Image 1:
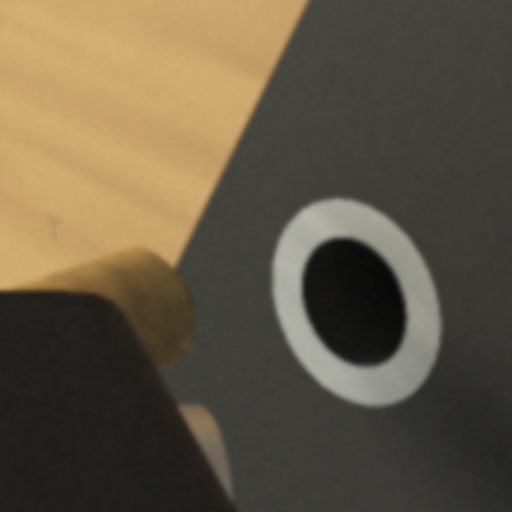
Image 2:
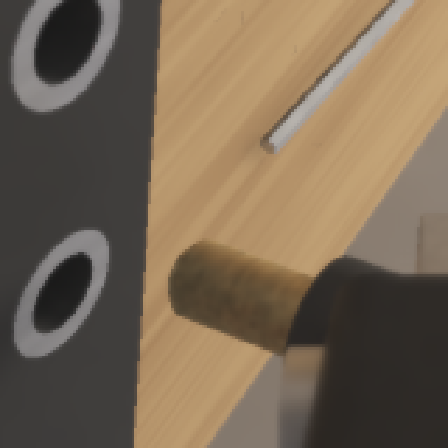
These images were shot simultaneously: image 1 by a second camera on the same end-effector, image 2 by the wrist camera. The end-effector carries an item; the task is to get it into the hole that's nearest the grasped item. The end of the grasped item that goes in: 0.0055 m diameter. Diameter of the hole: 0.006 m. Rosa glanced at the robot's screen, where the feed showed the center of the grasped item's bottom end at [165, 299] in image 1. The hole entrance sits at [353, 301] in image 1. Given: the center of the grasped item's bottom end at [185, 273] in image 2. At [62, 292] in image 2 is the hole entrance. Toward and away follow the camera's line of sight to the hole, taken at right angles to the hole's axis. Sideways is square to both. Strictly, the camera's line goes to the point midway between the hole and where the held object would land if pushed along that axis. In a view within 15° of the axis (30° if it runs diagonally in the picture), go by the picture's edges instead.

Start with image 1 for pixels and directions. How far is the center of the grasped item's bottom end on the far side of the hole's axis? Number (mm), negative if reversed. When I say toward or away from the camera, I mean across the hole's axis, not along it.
+4.4

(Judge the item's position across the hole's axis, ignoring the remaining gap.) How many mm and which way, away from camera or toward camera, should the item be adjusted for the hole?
4.4 mm toward the camera.

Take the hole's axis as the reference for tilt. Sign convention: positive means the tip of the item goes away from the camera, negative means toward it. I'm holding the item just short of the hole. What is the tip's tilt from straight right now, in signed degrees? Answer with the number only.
-5.9

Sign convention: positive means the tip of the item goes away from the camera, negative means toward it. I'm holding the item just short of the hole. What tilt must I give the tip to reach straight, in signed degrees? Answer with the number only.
5.9

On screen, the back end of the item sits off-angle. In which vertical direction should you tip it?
Up
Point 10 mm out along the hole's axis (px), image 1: [189, 344]
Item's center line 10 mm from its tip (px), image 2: [311, 321]
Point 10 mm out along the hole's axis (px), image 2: [185, 356]
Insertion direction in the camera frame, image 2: [-0.89, -0.38, 0.26]
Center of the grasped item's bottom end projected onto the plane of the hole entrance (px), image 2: [106, 234]
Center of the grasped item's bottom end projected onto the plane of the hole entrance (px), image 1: [270, 273]

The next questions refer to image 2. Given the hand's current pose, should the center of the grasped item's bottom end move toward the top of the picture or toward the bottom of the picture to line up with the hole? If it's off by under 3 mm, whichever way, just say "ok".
Down

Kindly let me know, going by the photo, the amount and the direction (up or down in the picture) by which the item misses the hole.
Up, 4.7 mm
